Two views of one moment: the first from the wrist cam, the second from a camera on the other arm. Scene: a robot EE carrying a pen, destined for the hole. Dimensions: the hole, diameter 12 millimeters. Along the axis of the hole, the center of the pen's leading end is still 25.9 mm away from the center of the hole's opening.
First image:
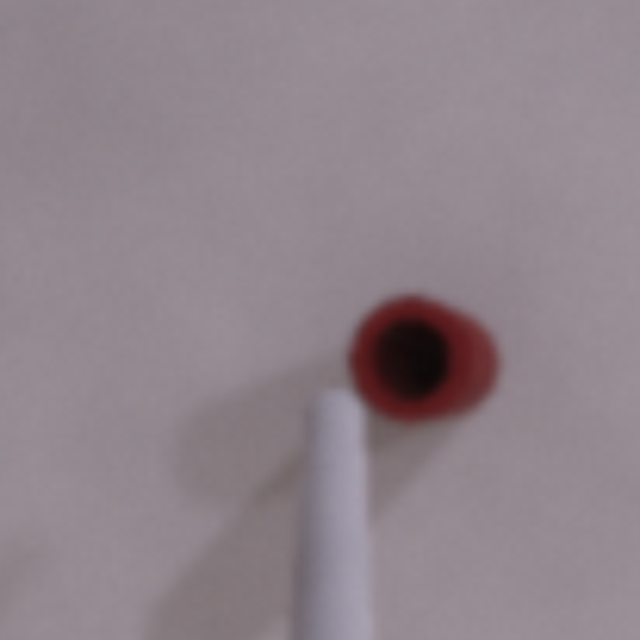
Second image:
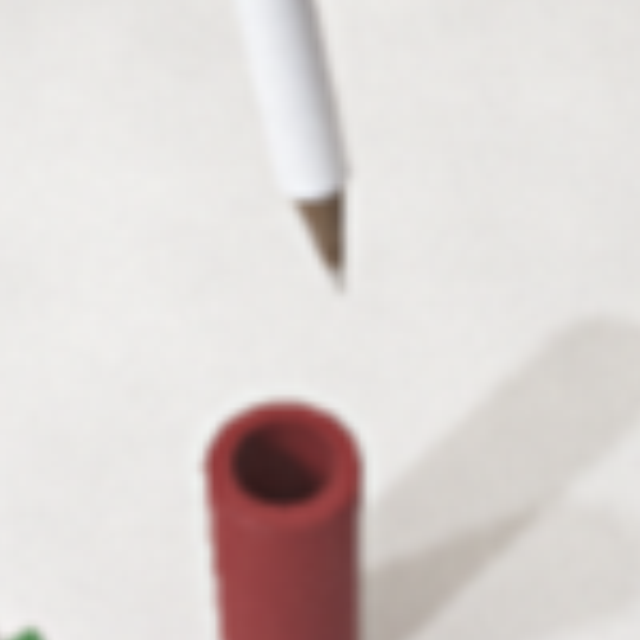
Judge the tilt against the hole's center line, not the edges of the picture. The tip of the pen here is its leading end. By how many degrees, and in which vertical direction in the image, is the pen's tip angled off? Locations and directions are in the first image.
15.6° up
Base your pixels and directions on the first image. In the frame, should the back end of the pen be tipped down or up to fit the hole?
up
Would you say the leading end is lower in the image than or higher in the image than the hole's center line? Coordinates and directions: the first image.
lower
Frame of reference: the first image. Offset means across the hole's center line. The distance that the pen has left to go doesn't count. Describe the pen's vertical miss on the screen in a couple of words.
Too far down
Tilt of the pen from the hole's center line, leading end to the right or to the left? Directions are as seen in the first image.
left
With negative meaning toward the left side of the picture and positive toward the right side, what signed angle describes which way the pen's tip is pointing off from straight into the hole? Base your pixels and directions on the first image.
-9.4°
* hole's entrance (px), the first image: [410, 359]
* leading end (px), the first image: [334, 385]
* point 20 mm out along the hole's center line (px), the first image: [390, 356]
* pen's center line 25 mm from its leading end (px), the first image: [333, 443]
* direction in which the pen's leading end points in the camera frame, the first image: [0.01, -0.36, 0.93]
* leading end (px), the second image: [340, 293]
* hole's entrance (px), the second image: [283, 462]
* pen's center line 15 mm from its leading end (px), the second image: [315, 175]
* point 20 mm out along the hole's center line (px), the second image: [279, 356]
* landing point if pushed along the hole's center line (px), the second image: [340, 434]
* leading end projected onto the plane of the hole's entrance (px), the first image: [365, 386]
